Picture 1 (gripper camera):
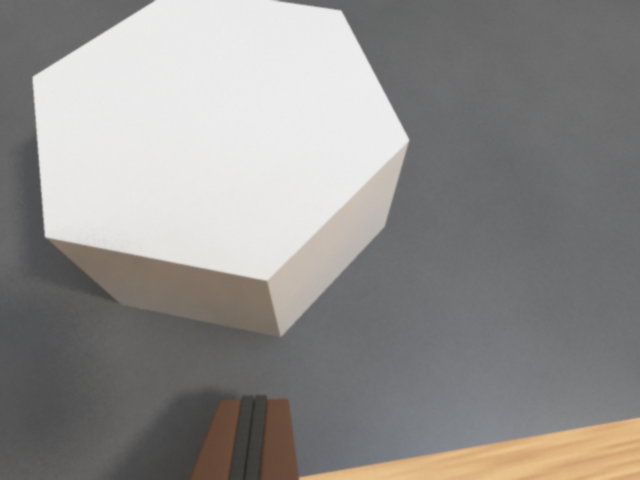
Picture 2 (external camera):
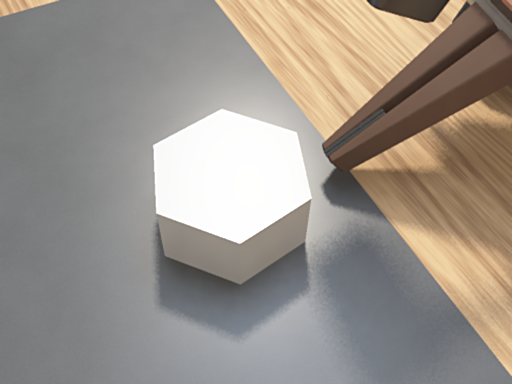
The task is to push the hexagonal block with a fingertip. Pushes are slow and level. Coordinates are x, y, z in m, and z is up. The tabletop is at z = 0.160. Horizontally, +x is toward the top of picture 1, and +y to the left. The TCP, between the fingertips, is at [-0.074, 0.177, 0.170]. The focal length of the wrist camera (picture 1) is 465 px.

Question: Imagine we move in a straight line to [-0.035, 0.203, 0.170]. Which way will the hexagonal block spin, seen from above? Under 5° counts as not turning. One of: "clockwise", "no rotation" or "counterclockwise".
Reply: clockwise

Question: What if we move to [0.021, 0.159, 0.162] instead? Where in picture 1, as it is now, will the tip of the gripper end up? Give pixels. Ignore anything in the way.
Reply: [343, 72]
